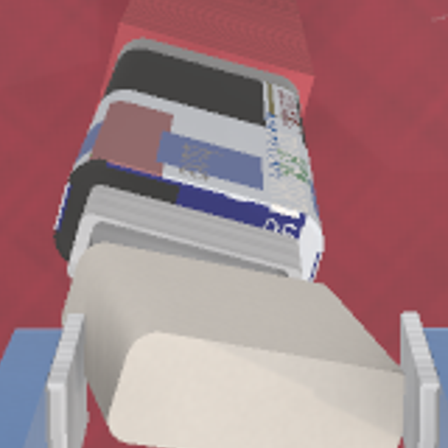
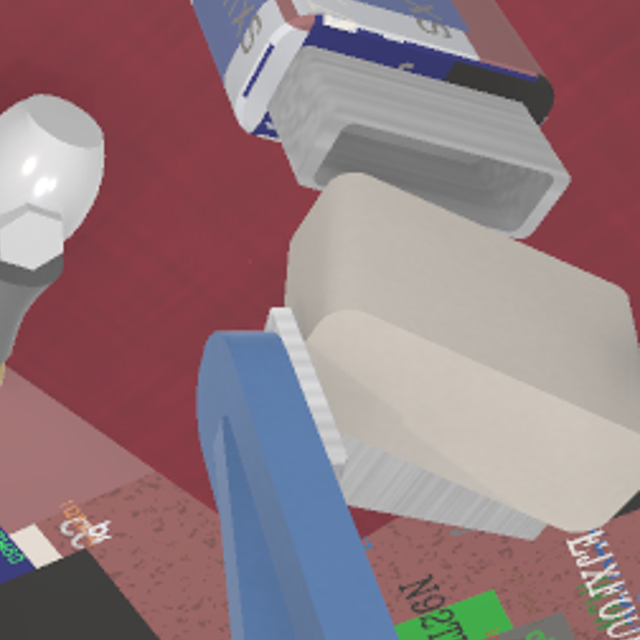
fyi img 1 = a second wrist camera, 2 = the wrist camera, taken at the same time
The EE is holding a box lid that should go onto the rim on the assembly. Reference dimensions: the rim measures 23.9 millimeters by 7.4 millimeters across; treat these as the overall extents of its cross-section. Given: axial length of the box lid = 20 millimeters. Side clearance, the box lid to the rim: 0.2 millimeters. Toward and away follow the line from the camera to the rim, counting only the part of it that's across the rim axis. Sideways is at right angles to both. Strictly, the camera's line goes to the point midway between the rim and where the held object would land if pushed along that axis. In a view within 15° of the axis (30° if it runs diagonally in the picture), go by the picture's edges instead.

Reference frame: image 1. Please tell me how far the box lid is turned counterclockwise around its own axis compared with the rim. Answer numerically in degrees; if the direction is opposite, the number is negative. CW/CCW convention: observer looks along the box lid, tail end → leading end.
-1
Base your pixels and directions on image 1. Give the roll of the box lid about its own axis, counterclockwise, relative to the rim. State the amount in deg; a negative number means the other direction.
-1
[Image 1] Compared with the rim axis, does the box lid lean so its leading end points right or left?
left
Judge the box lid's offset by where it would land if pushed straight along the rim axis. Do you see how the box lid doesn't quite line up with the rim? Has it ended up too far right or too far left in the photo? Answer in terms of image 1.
It's ended up too far right.
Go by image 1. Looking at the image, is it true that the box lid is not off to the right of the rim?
No
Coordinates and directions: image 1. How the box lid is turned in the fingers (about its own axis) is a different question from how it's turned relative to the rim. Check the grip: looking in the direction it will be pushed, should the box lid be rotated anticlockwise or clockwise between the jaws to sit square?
It should be rotated anticlockwise between the jaws.
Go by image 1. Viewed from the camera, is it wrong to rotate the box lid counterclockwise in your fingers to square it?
No
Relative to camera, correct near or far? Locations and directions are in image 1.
Far
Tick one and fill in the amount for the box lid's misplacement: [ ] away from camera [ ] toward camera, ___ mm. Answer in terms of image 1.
Toward camera, 0.8 mm
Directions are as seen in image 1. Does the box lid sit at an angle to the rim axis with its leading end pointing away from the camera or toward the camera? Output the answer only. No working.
toward
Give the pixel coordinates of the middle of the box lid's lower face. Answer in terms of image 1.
[200, 309]
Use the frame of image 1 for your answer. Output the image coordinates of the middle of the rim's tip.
[185, 274]
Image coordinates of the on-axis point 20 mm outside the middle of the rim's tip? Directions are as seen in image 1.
[177, 344]
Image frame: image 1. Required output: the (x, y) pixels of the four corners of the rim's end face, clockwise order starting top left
[82, 211], [305, 271], [285, 336], [64, 277]
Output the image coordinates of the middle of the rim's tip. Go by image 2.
[434, 179]
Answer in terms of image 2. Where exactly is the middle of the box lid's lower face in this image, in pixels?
[455, 275]
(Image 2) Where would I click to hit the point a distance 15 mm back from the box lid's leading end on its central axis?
[462, 381]
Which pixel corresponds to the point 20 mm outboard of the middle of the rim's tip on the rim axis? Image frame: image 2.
[511, 325]
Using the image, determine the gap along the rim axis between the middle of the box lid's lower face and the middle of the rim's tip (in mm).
12.7
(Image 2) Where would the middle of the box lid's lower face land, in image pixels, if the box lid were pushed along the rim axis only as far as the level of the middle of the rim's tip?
[410, 186]
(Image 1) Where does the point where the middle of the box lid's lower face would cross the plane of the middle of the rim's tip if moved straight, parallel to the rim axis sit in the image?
[203, 268]
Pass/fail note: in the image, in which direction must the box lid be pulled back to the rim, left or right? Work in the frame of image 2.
Right
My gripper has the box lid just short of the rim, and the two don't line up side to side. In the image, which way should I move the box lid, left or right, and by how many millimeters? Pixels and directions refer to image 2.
Right, 2.0 mm
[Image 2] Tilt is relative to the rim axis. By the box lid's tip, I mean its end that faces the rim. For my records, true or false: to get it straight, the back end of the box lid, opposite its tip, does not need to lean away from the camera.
False
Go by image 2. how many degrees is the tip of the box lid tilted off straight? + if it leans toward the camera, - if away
-14°
